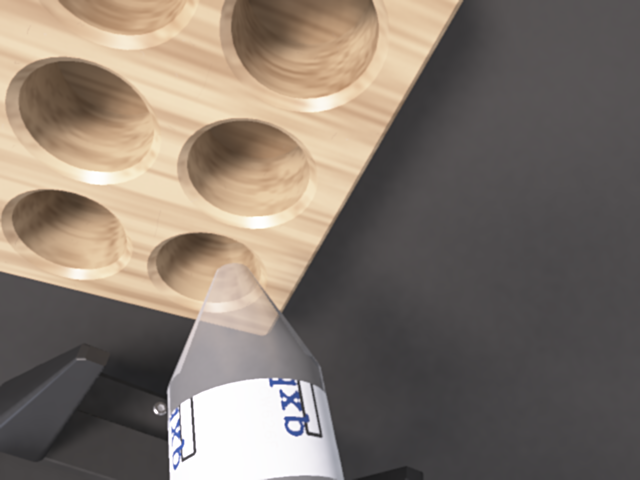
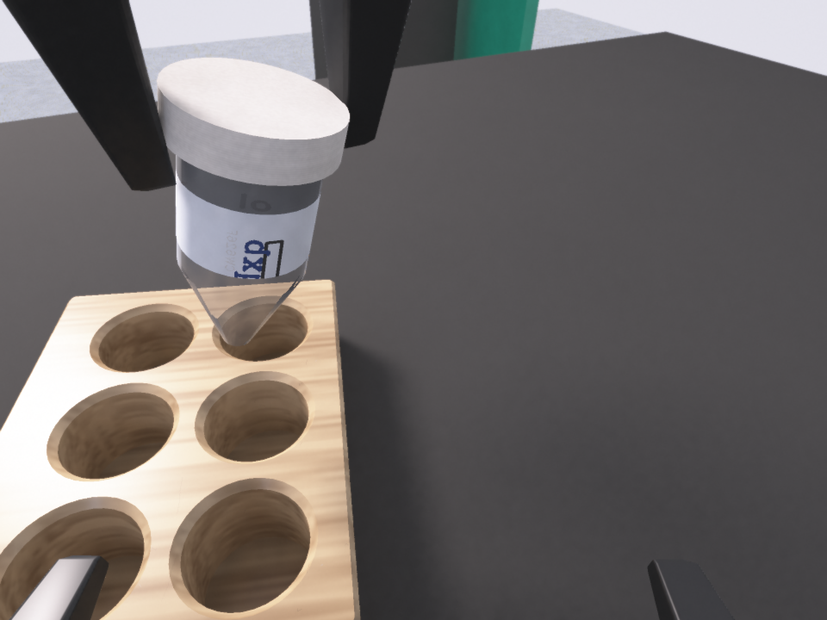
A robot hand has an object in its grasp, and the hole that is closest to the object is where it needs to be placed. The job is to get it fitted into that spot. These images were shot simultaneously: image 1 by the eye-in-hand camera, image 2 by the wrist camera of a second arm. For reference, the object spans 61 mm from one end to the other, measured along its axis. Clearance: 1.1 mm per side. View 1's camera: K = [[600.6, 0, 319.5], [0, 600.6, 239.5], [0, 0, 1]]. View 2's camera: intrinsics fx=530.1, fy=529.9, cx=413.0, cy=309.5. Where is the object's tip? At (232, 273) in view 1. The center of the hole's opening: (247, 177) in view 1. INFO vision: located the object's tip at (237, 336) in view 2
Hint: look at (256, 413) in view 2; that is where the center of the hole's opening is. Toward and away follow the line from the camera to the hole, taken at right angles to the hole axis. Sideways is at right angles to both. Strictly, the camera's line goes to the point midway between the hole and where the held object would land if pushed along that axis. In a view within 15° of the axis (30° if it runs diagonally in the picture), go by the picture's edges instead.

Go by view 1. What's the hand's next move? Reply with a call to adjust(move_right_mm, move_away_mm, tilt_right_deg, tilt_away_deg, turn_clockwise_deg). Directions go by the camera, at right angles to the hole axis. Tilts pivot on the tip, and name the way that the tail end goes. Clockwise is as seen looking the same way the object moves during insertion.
adjust(0.0, -0.2, -13, -5, 0)
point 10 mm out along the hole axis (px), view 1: (243, 205)
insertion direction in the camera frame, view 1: [0.02, -0.71, 0.71]
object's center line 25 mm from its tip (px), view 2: (244, 256)
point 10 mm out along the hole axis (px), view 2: (250, 390)
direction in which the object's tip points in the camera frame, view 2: [-0.27, 0.73, 0.63]
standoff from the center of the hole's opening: 3.01 cm
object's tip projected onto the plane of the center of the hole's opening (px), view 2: (256, 414)
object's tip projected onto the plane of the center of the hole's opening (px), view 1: (247, 178)
